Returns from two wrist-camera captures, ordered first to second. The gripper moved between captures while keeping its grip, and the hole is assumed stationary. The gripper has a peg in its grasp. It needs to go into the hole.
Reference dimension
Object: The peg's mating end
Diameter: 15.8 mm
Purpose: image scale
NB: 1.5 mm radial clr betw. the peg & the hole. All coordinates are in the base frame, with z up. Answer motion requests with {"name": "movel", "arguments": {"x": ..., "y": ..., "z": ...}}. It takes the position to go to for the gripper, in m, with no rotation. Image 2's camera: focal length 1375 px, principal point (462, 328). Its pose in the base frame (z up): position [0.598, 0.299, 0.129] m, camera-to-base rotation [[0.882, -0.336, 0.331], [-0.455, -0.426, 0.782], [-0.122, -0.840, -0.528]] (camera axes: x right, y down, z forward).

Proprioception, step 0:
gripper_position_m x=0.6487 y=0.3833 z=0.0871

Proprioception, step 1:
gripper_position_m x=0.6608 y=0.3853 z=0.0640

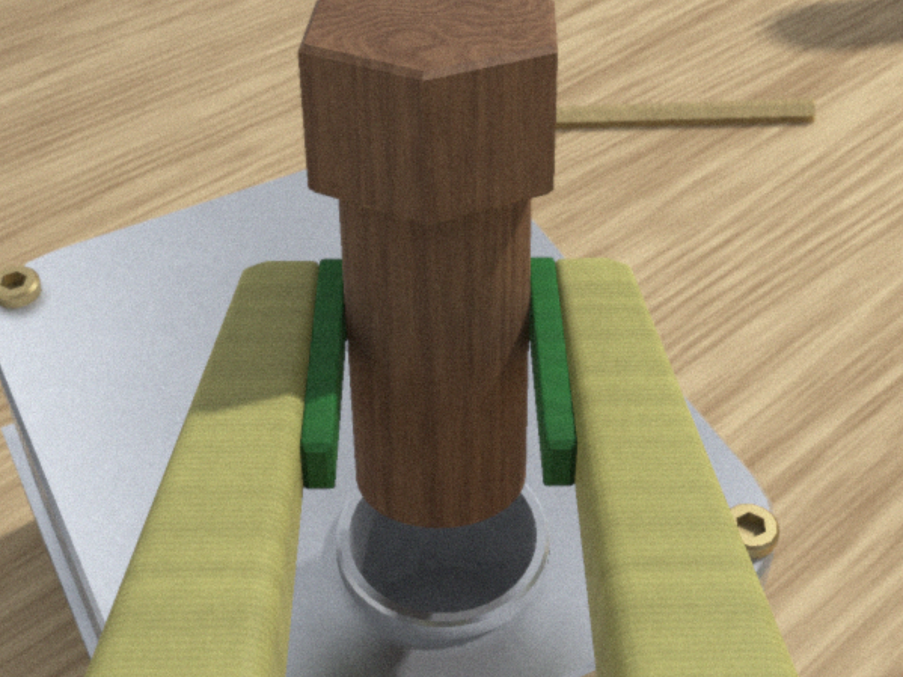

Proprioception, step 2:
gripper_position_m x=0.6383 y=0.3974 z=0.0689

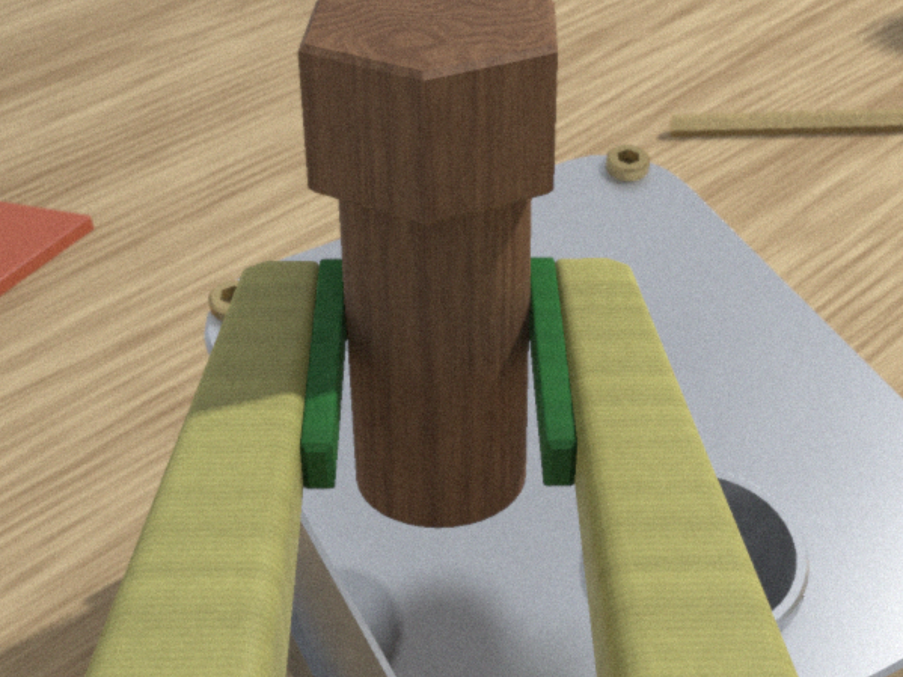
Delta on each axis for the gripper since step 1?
x=-0.0225 y=0.0121 z=0.0049
